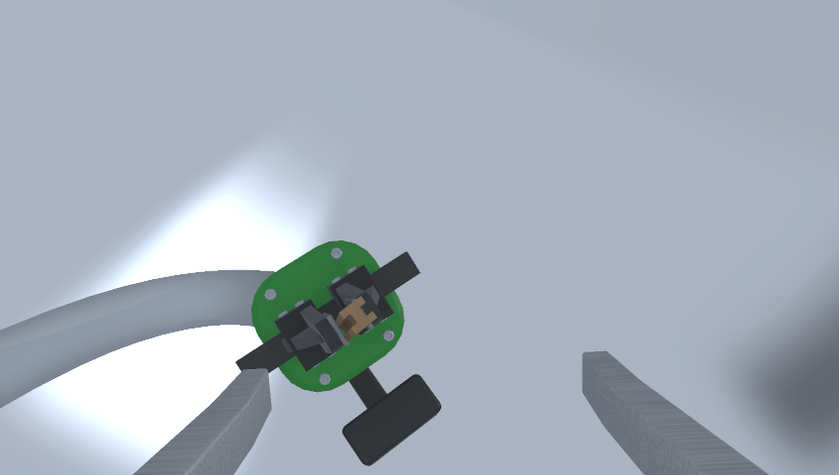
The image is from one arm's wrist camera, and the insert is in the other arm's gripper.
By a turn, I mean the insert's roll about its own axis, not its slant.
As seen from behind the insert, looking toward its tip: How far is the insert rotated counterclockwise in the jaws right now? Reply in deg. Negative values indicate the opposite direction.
-4
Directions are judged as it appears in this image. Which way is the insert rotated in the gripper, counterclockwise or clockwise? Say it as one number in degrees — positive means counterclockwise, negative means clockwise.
4
